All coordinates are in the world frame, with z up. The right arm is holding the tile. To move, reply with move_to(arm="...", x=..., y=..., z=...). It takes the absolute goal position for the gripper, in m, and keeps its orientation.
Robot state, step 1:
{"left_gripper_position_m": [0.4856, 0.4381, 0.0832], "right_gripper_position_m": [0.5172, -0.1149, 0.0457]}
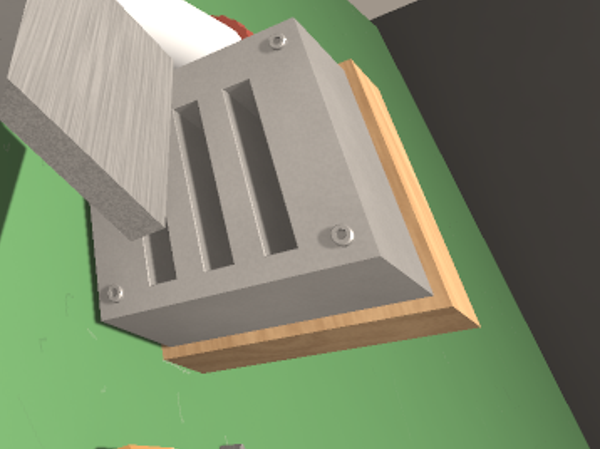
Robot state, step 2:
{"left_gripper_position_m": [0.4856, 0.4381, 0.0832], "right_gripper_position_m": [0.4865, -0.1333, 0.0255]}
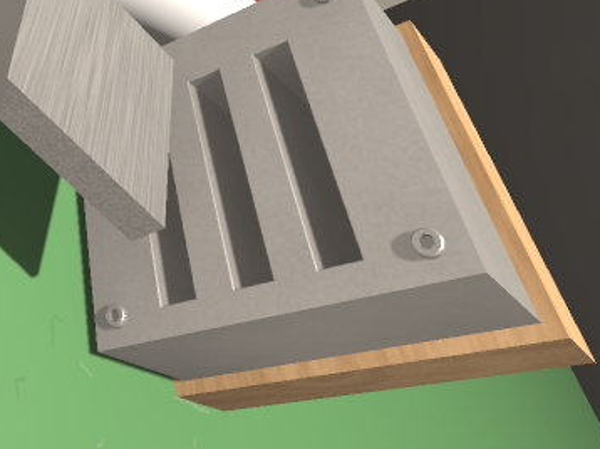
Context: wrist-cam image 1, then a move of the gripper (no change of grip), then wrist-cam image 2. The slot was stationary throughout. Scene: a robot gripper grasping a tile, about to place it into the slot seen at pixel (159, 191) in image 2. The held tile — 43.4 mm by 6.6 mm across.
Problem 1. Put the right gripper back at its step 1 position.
move_to(arm="right", x=0.5172, y=-0.1149, z=0.0457)
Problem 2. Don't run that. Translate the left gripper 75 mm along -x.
move_to(arm="left", x=0.4106, y=0.4381, z=0.0832)
